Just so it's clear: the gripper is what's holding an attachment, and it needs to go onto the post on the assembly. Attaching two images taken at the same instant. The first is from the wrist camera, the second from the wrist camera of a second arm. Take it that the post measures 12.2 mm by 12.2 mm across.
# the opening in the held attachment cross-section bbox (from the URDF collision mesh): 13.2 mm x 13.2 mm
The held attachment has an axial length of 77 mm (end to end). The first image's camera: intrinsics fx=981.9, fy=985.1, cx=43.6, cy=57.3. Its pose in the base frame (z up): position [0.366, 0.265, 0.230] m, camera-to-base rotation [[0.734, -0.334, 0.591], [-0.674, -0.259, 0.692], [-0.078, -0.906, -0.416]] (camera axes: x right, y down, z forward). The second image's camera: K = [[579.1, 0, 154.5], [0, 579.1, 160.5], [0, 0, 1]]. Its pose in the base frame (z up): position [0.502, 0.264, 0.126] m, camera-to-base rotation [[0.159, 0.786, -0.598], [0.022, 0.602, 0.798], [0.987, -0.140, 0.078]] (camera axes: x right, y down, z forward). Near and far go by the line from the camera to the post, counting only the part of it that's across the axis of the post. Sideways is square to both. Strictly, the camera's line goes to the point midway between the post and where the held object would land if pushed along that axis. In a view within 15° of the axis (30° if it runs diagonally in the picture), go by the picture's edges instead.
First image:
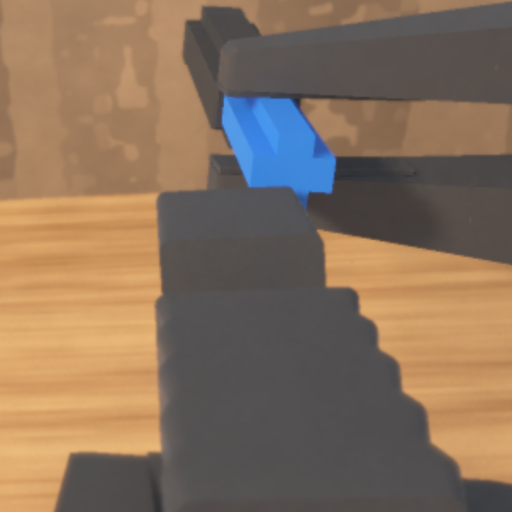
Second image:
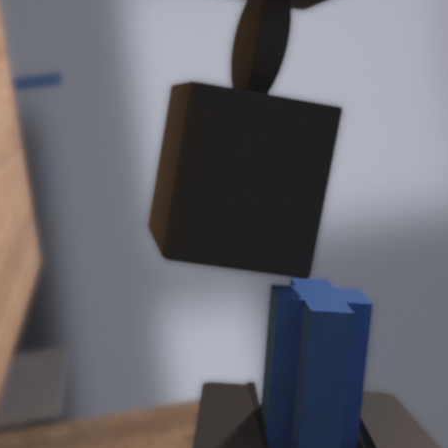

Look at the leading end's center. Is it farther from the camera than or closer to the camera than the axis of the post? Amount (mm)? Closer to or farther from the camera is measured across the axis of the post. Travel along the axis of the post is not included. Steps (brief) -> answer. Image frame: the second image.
The second image: leading end at [221, 250], post at [320, 293]
The first image: leading end at [228, 254], post at [292, 173]
Let g be the gap along the axis, d the offset away from the second image's camera, and s the offset to the right in the second image
s ≈ -13.9 mm
In the second image it looks 4.0 mm out along the axis: 0.94 g + 0.33 d + 0.03 s = 4.0
In the first image it looks 6.2 mm out along the axis: 0.41 g - 0.64 d - 0.65 s = 6.2
Solving: g = 2.6 mm, d = 6.1 mm
Answer: farther, 6.1 mm
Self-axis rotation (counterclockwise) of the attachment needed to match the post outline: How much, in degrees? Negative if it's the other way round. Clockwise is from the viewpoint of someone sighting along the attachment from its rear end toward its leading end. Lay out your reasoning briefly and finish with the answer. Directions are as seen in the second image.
Across its leading end, its midline runs from [153, 241] to [287, 259]
Matched to the post, that would run from [152, 239] to [289, 262]
So it's rolled about 8° counterclockwise
Answer: -8
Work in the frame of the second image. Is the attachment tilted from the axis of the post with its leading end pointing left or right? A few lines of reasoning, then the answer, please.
Leading end at [221, 250]
30 mm back along its center line: [257, 47]
If it were straight, that would be at [235, 43]
The difference has a component of 21.0 px right
At about 7.12 px/mm, that's 21.0 / 7.12 = 2.9 mm
Its rear end leans asin(2.9 / 30) = 6° that way, so its leading end points left
Answer: left
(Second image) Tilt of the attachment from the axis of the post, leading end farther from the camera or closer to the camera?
closer
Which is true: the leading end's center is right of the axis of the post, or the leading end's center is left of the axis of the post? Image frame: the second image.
left
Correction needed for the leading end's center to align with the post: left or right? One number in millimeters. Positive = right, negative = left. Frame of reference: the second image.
13.9
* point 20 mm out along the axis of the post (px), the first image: [324, 230]
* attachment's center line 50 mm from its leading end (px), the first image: [273, 423]
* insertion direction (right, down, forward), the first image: [0.04, -0.25, 0.97]
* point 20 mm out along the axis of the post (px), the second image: [334, 144]
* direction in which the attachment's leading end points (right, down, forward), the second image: [-0.16, 0.98, 0.08]
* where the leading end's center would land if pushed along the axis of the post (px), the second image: [220, 267]
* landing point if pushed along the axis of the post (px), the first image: [225, 247]
